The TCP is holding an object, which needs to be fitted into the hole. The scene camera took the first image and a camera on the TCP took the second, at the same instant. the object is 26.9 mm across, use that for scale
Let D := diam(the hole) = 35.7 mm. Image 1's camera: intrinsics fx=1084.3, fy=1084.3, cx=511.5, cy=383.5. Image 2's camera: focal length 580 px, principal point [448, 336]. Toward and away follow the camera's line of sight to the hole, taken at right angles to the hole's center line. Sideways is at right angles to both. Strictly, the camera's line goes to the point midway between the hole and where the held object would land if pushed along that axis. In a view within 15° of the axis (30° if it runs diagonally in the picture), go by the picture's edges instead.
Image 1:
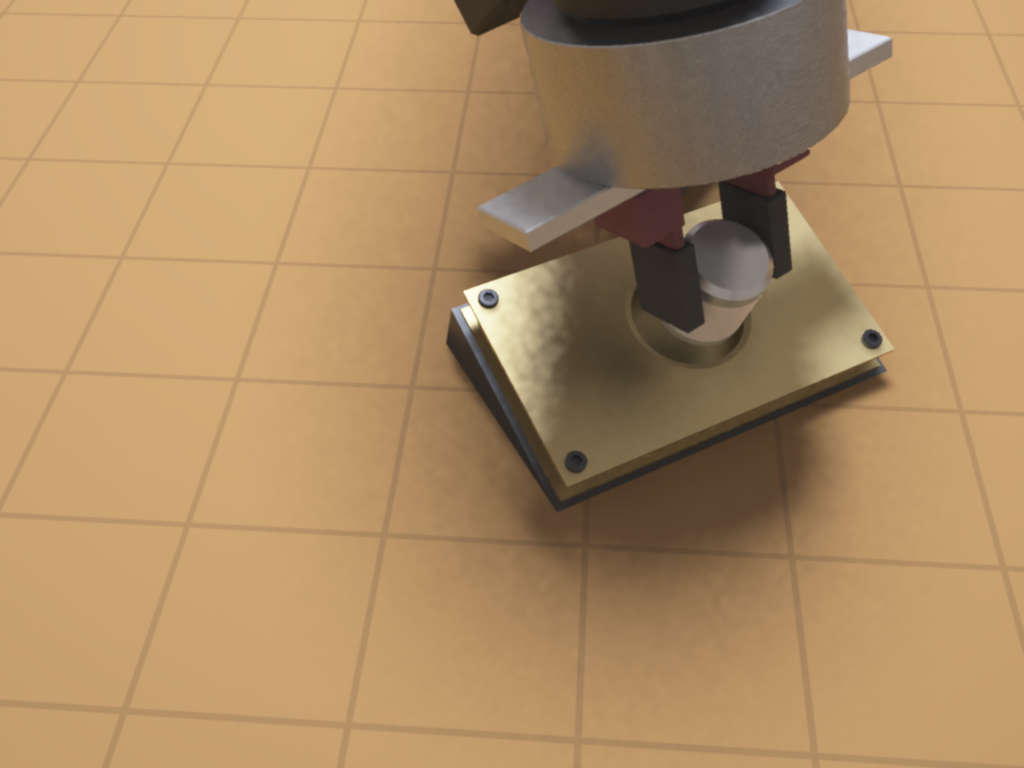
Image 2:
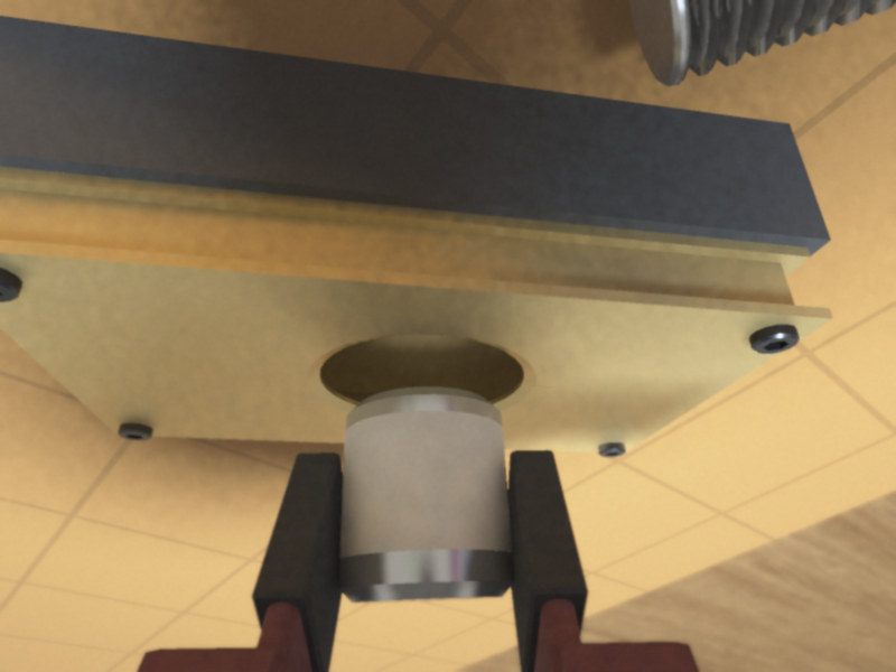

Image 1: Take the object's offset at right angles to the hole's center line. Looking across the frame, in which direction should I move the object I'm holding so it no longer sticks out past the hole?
To the left.
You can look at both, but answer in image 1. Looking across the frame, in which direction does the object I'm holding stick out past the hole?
To the right.
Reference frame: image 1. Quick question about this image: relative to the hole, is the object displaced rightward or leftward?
It's displaced rightward.
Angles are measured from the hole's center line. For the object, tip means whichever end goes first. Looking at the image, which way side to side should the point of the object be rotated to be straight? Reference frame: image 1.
Right
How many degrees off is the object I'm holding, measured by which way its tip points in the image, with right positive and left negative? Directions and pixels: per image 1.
-2.4°
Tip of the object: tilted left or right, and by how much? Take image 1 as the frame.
Left by 2.4°
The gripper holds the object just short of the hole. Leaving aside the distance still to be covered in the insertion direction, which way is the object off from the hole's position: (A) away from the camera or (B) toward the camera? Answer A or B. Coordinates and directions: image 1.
B
